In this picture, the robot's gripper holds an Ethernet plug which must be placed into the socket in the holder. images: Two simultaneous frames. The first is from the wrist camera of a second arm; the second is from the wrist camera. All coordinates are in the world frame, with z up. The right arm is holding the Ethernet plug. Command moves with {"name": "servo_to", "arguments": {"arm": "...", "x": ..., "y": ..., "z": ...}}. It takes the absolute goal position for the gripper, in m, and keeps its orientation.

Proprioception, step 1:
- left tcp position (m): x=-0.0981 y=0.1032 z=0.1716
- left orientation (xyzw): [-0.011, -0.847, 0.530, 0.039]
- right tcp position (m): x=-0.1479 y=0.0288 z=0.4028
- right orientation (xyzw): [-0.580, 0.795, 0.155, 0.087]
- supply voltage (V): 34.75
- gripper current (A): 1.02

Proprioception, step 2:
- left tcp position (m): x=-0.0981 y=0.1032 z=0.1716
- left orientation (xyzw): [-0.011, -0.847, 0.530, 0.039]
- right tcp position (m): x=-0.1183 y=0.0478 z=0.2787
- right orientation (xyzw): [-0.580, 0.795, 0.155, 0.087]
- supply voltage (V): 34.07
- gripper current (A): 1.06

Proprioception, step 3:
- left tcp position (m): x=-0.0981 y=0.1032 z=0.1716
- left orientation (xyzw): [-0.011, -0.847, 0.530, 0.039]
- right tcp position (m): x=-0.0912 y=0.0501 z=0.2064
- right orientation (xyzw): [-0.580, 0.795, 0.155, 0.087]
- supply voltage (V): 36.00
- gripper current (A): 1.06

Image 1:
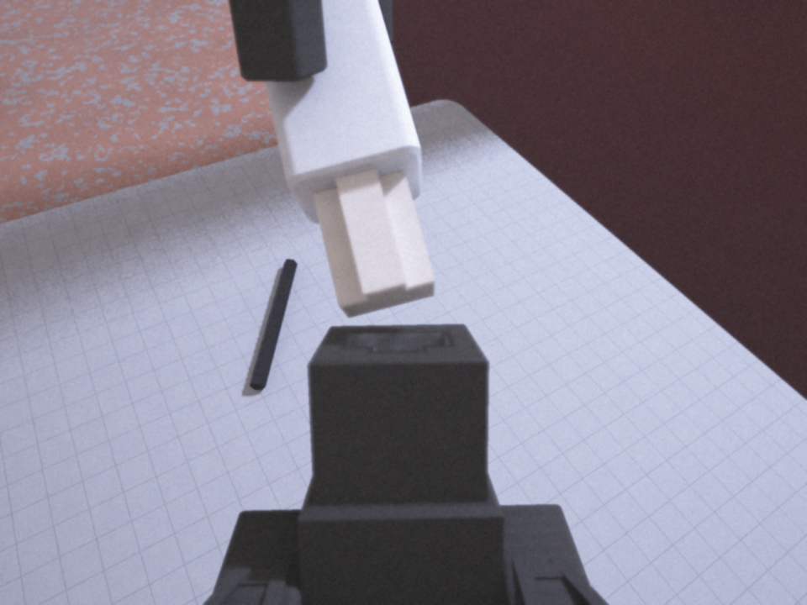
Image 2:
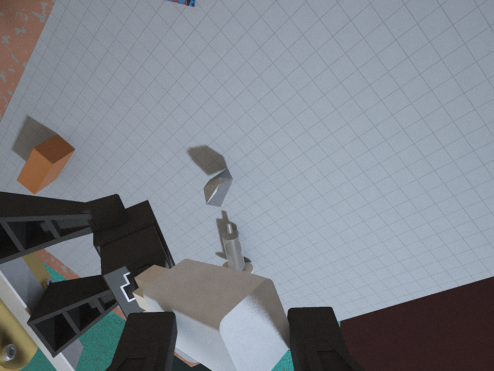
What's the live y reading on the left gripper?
0.1032
